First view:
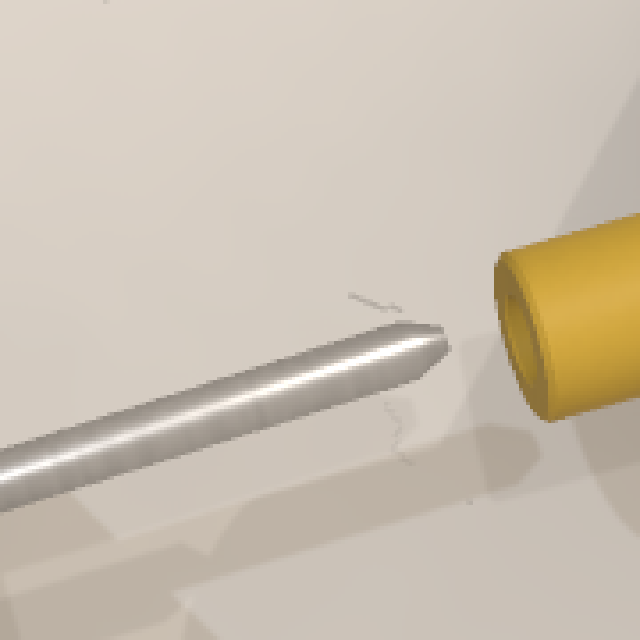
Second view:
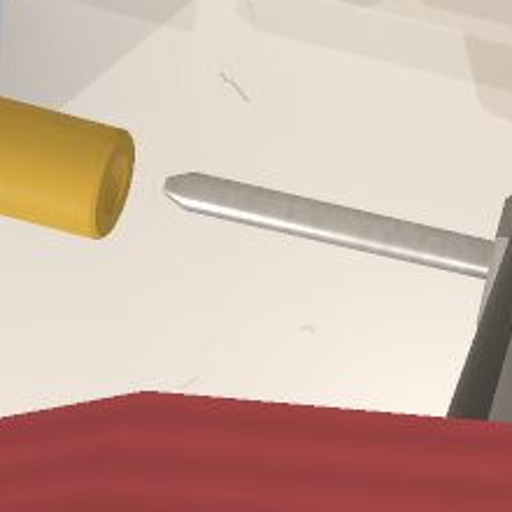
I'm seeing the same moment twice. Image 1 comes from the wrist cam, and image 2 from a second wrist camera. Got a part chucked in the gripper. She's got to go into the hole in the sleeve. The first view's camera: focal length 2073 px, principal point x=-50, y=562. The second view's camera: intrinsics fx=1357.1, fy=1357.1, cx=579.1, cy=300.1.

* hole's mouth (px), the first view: x=520, y=339
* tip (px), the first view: x=444, y=339
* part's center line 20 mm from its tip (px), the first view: x=149, y=433
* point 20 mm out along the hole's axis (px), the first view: x=214, y=426
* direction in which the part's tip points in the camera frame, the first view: [0.95, -0.30, -0.10]
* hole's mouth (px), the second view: x=115, y=186
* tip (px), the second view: x=166, y=185
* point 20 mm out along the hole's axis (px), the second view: x=315, y=238
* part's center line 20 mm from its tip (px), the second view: x=362, y=230
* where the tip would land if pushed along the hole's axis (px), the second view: x=126, y=175
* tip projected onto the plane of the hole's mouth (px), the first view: x=506, y=321
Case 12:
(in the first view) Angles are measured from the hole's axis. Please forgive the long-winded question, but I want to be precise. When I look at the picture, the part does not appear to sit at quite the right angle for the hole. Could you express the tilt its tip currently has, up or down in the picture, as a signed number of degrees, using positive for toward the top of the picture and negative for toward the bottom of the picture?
+2°
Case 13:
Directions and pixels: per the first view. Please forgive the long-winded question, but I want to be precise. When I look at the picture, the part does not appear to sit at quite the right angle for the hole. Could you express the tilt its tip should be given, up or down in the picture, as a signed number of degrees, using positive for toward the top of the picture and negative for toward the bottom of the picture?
-2°
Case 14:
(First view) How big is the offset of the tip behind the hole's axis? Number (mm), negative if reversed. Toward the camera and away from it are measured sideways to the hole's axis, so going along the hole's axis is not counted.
2.8
